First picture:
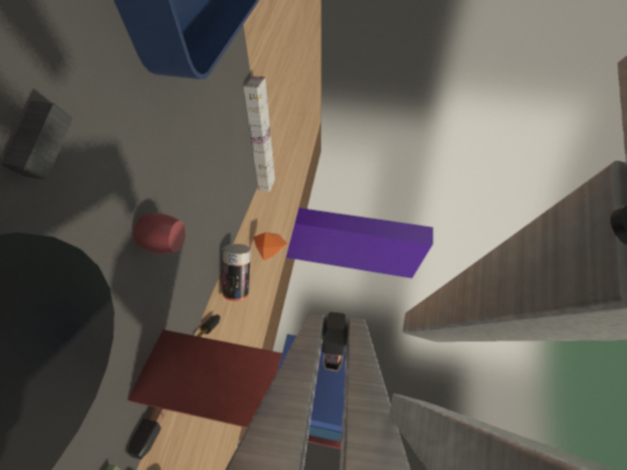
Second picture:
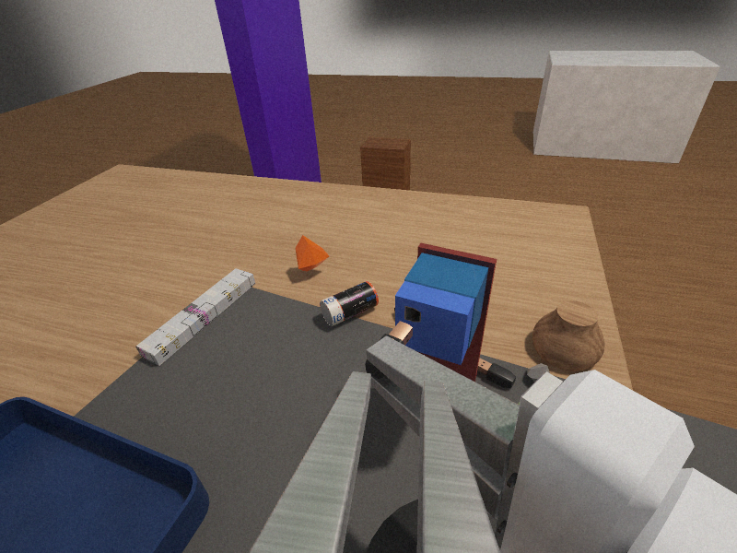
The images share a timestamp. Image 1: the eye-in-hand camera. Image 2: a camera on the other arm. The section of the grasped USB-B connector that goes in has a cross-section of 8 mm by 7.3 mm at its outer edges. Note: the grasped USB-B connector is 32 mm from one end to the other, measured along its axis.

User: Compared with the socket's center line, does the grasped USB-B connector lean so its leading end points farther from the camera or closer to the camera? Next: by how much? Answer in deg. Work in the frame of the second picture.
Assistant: 4° closer

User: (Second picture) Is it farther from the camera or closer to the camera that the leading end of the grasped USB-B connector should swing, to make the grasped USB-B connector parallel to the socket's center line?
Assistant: Farther

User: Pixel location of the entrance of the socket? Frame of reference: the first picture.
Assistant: [332, 361]

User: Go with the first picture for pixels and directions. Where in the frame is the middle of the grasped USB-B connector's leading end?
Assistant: [332, 355]

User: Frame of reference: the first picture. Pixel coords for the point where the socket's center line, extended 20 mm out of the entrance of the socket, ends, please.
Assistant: [334, 347]

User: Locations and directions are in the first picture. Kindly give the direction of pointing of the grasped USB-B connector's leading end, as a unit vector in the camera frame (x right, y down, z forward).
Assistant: [-0.01, 0.73, 0.68]

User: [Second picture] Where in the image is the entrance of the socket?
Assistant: [412, 314]

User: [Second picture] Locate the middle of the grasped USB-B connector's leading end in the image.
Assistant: [406, 328]

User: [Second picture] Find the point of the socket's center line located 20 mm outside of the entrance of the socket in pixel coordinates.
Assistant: [398, 340]

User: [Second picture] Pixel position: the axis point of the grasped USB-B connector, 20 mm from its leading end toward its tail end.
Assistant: [386, 354]

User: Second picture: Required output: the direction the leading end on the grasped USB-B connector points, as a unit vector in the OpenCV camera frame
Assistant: [0.56, -0.54, 0.63]

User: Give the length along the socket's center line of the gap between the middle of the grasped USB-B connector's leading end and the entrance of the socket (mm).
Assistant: 11

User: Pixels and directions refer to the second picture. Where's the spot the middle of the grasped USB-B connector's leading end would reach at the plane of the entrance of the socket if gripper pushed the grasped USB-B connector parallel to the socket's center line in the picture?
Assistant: [414, 315]

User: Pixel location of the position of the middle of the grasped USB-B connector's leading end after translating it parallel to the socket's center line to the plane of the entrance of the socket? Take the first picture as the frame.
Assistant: [331, 363]
